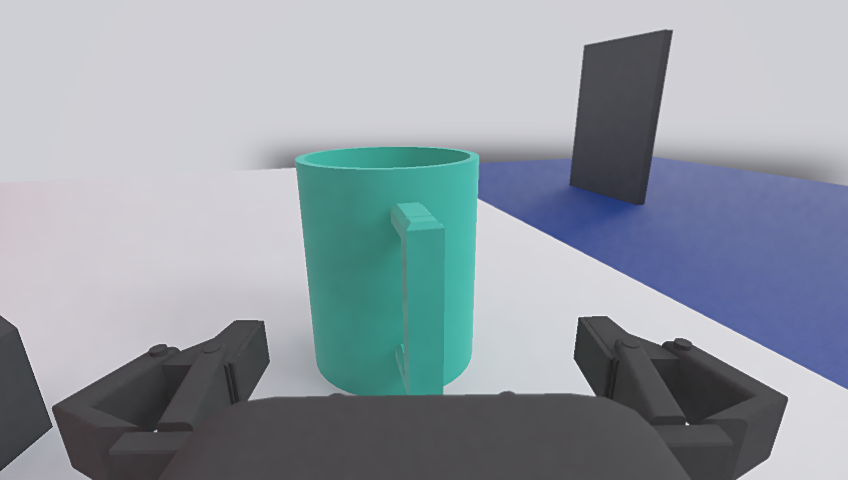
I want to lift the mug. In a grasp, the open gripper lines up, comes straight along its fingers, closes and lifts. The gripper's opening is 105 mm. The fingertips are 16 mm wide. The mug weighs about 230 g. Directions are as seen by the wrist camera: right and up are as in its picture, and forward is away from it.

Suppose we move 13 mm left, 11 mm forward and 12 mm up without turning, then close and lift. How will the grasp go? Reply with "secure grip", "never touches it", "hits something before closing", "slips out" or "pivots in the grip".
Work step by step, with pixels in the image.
Open fingertips: (242, 300) and (527, 297)
Their height above the table: 50 mm
Way in: clear.
The fingers overlap it by 21 mm from their tips.
Width at the pads: 11 mm
Once gripped, the pads press on it head-on.
Weight: about 230 g
Center of mass: (394, 276)
The pads can hold that.
Answer: secure grip

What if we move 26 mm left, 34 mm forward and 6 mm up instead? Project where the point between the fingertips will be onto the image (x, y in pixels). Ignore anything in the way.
(360, 307)

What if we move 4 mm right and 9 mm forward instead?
(431, 333)

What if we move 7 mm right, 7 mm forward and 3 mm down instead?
(442, 343)

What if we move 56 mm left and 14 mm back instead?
(240, 350)

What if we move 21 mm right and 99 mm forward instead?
(459, 298)

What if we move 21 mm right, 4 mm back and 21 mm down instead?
(484, 405)
